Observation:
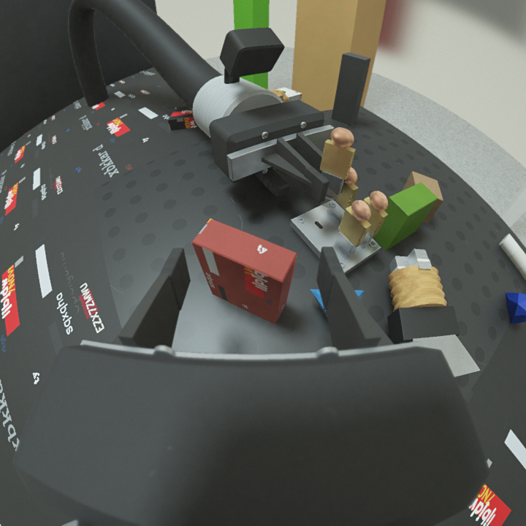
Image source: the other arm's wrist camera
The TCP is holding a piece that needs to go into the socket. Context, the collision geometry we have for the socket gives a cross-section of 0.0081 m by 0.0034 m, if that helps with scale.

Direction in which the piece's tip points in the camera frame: [-0.03, 0.60, 0.80]
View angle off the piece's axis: 52 degrees

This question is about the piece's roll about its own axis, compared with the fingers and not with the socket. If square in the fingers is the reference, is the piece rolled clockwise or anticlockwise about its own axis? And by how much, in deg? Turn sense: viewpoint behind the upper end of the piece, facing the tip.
Unclear from this view: probably between 8 degrees anticlockwise and 42 degrees anticlockwise. A closer look or another angle would help.
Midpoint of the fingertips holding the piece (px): (333, 188)

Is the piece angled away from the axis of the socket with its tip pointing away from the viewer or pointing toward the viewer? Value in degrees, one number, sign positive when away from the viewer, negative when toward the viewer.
-6

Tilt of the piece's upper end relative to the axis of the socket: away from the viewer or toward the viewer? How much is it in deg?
Away, 6 degrees

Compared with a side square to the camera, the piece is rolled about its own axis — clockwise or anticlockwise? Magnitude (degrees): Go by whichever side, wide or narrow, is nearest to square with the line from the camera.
Can't tell exactly from this view: somewhere between 40 degrees clockwise and 7 degrees clockwise. A closer look or another angle would help.

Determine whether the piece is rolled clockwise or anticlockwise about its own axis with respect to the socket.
Anticlockwise
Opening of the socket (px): (318, 225)
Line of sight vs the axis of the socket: 42 degrees
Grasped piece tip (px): (325, 205)
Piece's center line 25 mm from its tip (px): (333, 175)
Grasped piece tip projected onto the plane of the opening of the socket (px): (320, 224)
